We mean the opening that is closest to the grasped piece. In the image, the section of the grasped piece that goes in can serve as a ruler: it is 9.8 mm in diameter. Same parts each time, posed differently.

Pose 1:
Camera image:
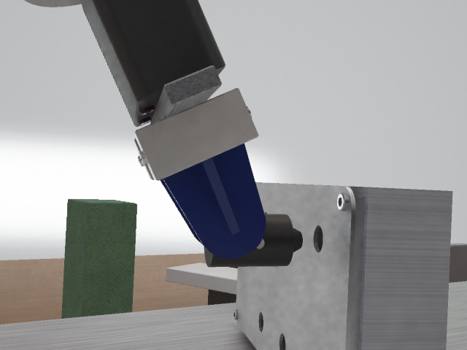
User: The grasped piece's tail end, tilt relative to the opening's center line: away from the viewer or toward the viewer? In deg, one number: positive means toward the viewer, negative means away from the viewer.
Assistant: 2
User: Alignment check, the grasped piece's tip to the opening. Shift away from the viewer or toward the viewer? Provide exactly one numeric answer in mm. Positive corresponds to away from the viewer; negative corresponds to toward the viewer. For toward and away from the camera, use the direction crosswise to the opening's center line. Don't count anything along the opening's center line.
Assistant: 4.5
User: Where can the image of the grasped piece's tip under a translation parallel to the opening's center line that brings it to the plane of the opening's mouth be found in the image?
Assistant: (322, 240)
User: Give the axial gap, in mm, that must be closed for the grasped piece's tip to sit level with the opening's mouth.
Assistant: 9.0 mm

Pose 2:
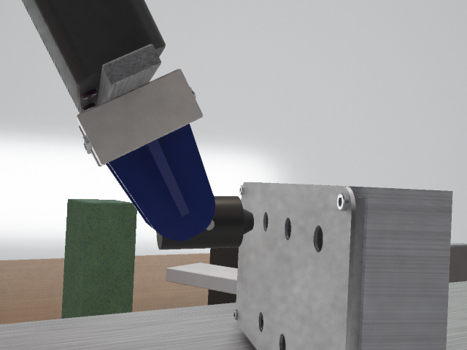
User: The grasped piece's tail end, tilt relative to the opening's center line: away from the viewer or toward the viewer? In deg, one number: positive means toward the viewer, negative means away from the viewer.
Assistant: 4
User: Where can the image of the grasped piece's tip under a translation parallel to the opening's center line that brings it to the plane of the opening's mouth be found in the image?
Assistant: (318, 223)
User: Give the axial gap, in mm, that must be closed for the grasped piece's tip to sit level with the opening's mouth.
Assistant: 26.9 mm

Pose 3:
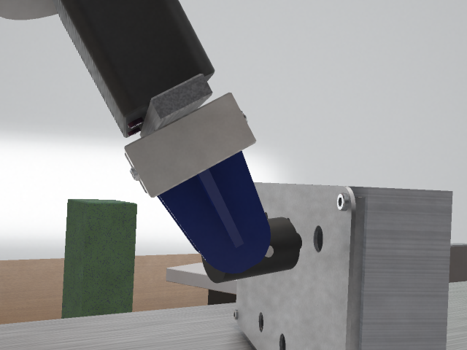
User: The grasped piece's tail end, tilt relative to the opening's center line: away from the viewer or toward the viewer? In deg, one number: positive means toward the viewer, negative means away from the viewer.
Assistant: 17
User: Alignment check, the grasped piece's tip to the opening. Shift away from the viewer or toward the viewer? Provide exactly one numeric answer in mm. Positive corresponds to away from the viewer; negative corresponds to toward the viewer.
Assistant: 7.2
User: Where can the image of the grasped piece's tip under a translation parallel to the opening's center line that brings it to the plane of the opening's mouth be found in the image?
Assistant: (324, 241)
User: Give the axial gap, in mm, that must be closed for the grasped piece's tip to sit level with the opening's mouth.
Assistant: 11.0 mm

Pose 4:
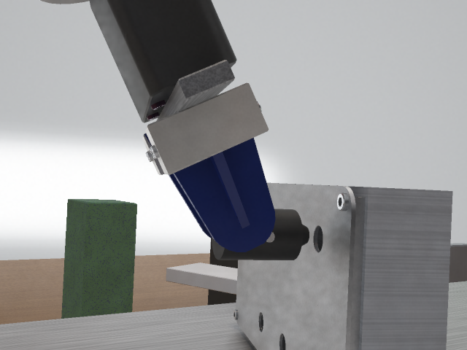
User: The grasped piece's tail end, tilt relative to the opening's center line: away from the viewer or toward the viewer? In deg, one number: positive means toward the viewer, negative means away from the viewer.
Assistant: 6
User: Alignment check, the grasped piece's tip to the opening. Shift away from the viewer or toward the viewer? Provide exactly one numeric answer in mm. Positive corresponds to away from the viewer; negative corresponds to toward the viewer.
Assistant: 1.2
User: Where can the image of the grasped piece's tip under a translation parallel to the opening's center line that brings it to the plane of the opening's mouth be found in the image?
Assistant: (319, 235)
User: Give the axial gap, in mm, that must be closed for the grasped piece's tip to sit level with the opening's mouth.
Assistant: 5.4 mm

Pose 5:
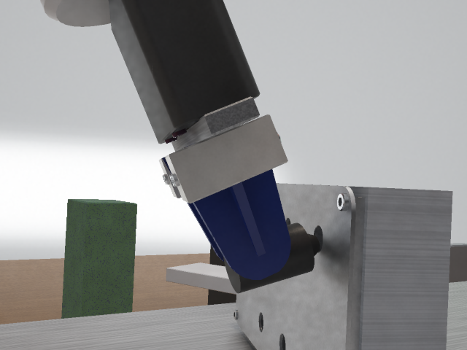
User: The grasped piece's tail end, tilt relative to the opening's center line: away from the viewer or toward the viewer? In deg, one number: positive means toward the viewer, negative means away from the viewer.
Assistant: 3
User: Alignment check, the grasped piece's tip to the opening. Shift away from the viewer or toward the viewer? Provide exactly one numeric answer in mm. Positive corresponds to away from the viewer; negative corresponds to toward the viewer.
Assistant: 0.7
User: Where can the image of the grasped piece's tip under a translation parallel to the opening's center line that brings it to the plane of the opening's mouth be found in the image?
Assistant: (318, 243)
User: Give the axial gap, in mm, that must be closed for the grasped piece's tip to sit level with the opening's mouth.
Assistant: 1.1 mm
